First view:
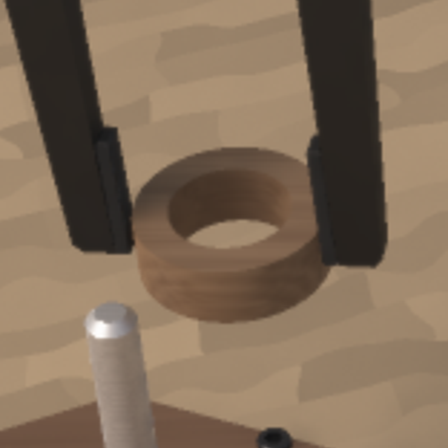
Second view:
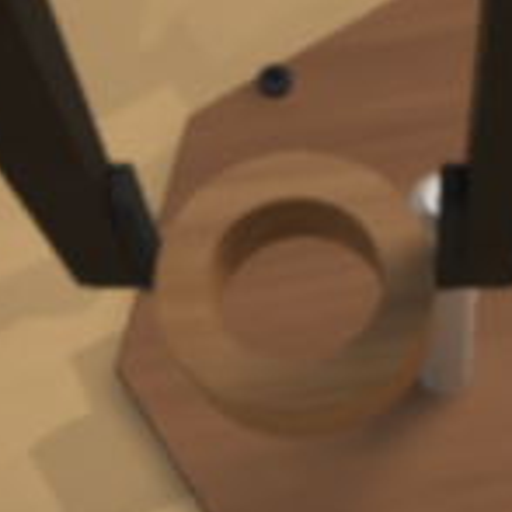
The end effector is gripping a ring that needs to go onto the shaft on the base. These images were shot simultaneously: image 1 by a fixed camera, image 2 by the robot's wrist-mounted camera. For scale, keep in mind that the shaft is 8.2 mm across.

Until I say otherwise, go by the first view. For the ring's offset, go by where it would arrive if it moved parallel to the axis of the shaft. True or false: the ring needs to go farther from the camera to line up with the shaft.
False
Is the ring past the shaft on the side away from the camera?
Yes
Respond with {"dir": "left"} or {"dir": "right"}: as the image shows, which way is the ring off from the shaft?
{"dir": "right"}
